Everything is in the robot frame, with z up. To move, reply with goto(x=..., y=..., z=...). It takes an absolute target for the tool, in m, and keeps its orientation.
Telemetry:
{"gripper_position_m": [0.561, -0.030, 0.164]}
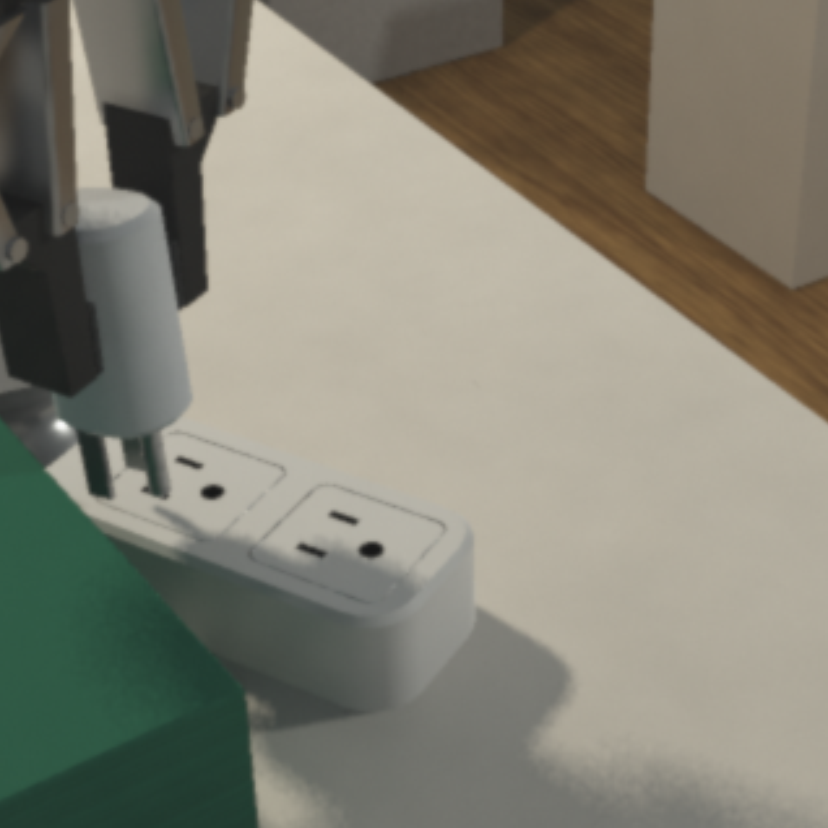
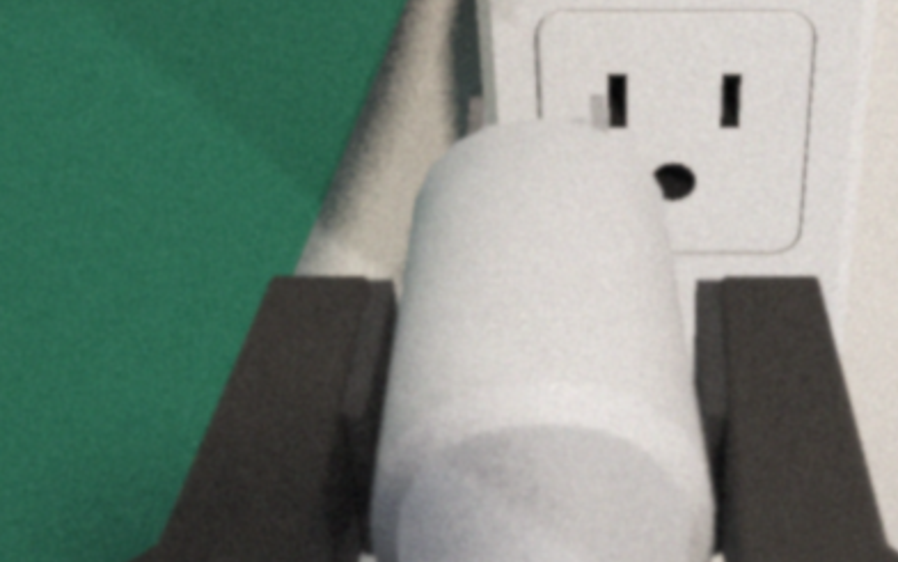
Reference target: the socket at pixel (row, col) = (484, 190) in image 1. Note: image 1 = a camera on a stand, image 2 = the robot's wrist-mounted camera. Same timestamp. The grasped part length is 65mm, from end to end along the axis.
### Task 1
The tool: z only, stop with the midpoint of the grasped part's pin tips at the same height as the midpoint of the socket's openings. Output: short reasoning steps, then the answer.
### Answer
Now at [0.561, -0.030, 0.164]
Move by [0.000, 0.000, -0.008]
x: 0.561 + 0.000 = 0.561
y: -0.030 + 0.000 = -0.030
z: 0.164 - 0.008 = 0.156
Answer: goto(x=0.561, y=-0.030, z=0.156)
